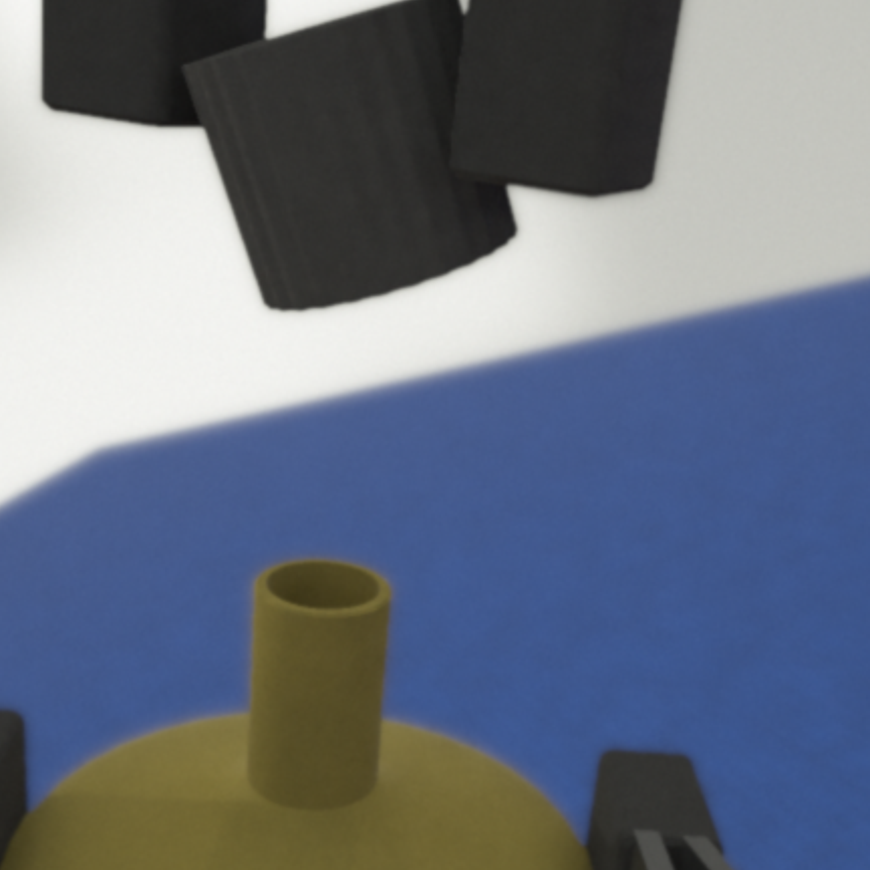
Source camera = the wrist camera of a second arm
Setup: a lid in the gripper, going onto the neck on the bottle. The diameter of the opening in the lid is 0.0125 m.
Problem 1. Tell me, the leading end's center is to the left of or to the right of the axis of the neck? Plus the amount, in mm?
Right, 3.2 mm
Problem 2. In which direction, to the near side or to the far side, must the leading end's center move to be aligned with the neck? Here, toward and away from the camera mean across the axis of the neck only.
Far side
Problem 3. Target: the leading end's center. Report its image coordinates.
(390, 265)
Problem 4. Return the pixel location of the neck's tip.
(323, 584)
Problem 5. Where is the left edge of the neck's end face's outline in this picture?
(253, 580)
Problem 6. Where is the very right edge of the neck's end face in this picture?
(392, 589)
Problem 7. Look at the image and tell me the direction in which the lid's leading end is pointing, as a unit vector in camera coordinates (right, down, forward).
[0.26, 0.87, 0.43]
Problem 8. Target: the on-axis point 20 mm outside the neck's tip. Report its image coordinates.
(338, 335)
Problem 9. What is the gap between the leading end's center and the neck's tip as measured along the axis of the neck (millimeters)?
28.1 mm
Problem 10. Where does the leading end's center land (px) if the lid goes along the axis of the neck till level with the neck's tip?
(360, 670)
